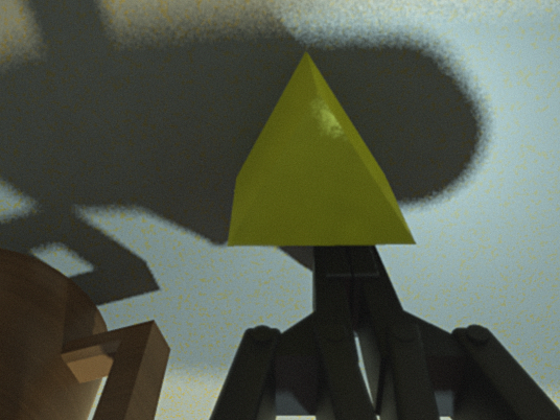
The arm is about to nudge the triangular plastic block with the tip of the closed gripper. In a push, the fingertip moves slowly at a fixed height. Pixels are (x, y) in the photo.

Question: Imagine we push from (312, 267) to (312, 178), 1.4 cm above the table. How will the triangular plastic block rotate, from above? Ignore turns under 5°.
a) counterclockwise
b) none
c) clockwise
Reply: b
